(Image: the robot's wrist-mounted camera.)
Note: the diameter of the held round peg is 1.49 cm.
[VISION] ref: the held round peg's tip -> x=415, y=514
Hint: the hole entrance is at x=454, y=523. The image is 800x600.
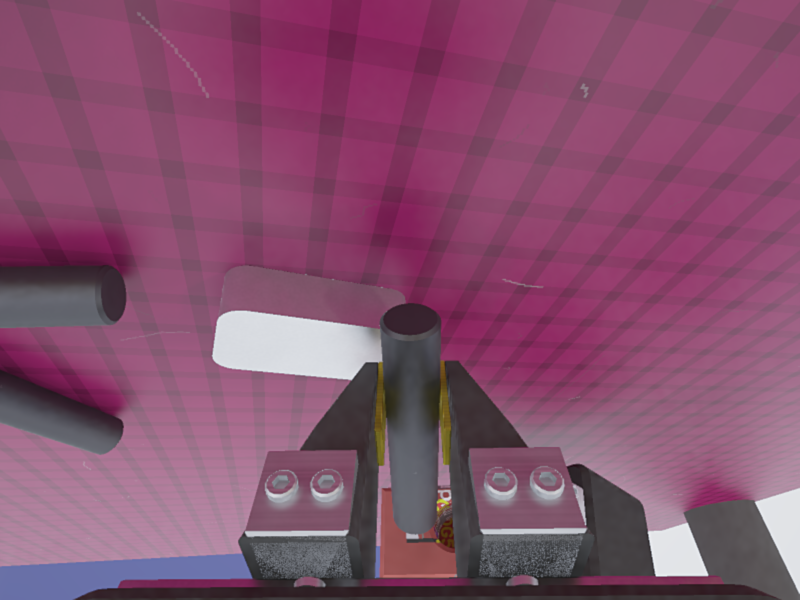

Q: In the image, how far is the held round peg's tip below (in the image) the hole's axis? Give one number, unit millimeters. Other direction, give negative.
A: -1
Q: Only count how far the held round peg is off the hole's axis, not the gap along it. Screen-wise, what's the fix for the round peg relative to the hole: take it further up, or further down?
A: Take it further down on the screen.
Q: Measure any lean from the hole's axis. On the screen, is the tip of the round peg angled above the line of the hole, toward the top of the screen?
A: No
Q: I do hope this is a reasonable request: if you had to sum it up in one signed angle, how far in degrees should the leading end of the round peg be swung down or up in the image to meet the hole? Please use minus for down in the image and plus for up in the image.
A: +19°
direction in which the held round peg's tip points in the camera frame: [0.03, 0.83, 0.56]
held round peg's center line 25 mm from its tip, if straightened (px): x=404, y=494
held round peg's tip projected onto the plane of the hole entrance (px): x=419, y=522
